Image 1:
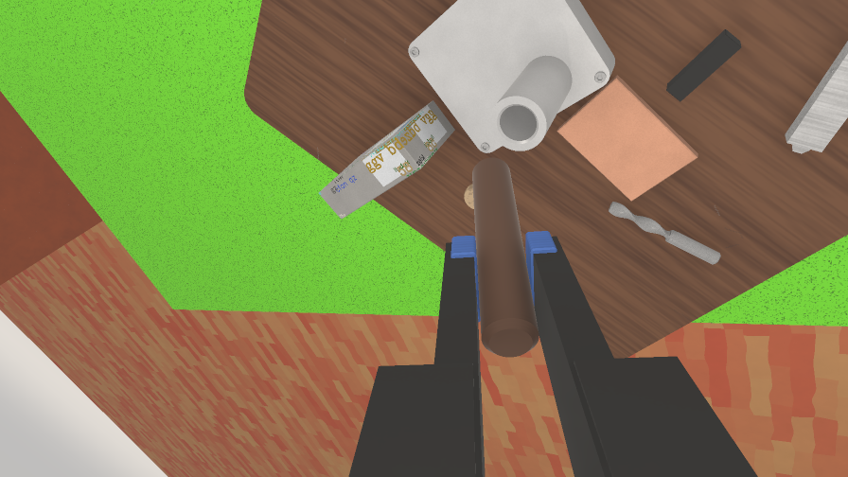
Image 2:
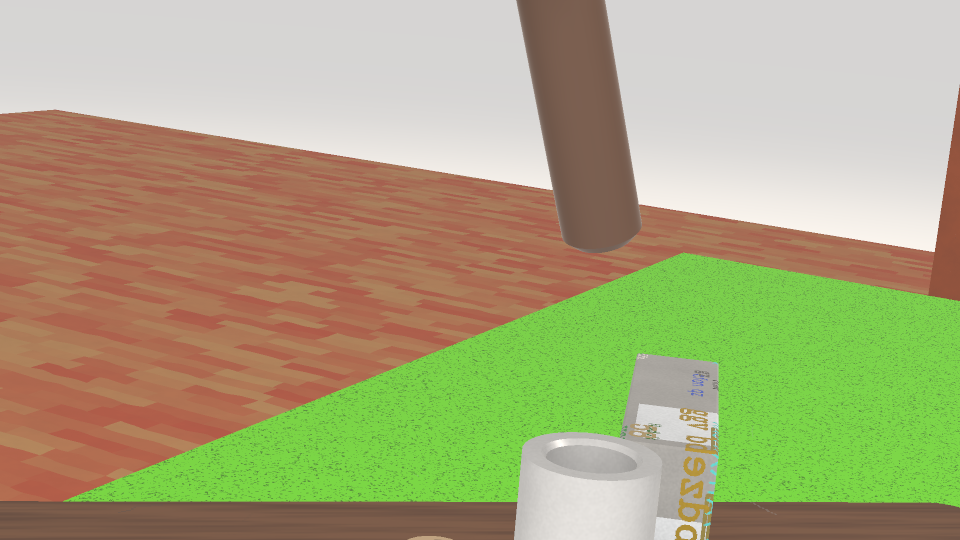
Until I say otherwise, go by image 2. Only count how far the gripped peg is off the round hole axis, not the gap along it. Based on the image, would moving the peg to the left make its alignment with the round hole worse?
Yes
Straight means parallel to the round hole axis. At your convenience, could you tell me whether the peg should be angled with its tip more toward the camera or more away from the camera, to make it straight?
Toward
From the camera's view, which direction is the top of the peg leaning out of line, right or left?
Left
